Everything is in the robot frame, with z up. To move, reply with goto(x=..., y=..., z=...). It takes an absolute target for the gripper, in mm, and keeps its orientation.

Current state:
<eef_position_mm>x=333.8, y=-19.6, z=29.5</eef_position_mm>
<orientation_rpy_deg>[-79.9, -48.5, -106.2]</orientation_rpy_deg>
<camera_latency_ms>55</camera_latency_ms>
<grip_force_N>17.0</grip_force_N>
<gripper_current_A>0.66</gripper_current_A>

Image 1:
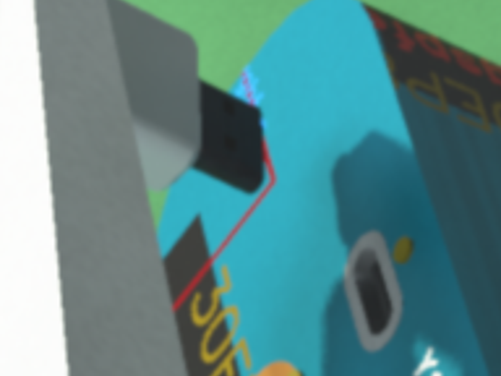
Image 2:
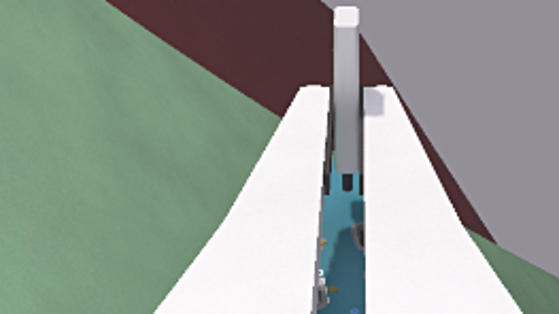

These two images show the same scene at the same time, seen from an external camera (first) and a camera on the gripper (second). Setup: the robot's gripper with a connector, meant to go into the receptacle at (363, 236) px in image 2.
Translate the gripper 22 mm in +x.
goto(x=355.8, y=-19.6, z=29.5)

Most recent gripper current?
0.66 A
